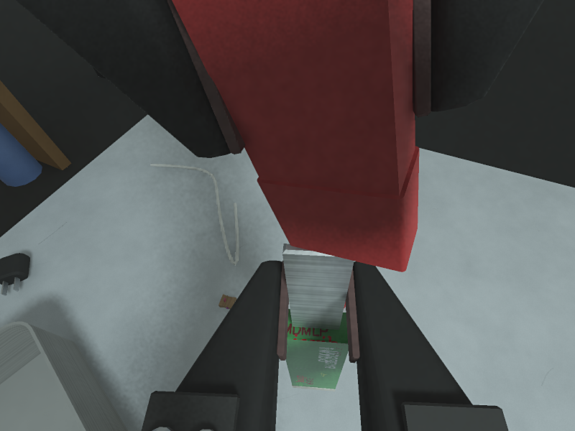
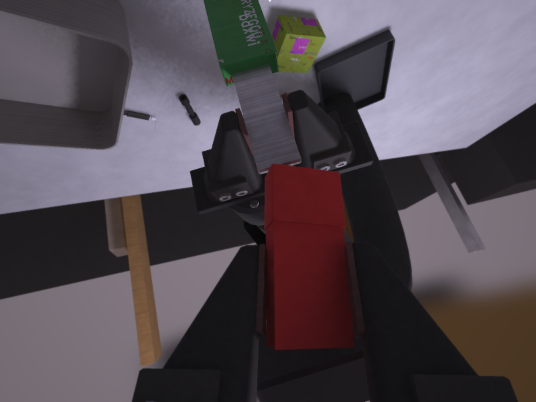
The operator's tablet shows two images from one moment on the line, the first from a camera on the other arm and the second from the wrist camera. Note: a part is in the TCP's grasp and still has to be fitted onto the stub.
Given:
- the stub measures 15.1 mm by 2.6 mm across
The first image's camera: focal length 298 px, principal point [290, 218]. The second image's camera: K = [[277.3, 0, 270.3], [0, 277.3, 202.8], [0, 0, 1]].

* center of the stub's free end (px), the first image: [318, 248]
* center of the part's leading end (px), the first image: [350, 236]
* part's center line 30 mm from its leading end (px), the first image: [314, 94]
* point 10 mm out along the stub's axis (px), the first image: [319, 218]
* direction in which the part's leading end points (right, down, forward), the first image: [0.29, 0.63, 0.72]
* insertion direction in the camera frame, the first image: [0.05, 0.63, 0.78]
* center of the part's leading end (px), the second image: [301, 174]
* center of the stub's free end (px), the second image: [280, 167]
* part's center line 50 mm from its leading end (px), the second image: [309, 343]
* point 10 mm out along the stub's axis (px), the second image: [288, 194]
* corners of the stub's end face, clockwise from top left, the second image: [260, 172], [299, 161], [299, 163], [260, 174]
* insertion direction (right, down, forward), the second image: [-0.24, -0.90, 0.37]
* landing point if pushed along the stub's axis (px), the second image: [297, 162]
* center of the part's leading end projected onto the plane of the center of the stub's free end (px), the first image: [348, 249]

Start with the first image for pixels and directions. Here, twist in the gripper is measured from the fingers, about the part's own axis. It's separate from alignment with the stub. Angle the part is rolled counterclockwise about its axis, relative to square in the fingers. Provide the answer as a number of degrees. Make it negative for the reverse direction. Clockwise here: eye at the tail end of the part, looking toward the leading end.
-20.8

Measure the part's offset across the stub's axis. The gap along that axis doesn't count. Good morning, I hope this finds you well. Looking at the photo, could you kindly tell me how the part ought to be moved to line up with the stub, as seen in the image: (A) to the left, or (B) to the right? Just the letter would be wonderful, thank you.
A

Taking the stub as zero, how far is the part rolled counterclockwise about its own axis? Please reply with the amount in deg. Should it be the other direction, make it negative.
-20.8

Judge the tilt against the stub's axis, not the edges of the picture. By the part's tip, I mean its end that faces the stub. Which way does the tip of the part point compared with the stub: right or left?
Right
